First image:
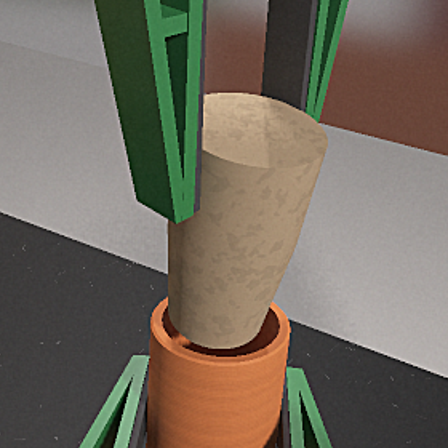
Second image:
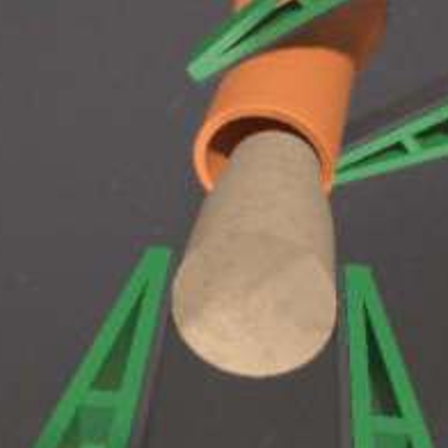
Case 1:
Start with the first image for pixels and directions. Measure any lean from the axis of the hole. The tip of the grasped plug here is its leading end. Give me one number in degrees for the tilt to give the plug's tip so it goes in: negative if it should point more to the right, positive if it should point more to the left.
-5.3°

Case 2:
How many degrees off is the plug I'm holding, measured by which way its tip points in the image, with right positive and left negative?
-5.3°

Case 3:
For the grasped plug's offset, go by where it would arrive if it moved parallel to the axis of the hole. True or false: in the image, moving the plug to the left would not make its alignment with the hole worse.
False

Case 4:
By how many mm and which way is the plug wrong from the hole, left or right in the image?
1.0 mm left

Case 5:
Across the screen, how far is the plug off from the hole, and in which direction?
1.0 mm to the left

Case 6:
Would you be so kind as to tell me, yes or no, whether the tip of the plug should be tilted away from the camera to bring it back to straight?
No

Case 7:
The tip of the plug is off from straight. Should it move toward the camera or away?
toward

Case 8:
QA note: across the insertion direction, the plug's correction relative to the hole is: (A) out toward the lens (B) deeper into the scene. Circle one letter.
B

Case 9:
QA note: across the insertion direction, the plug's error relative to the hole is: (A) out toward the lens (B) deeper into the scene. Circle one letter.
A
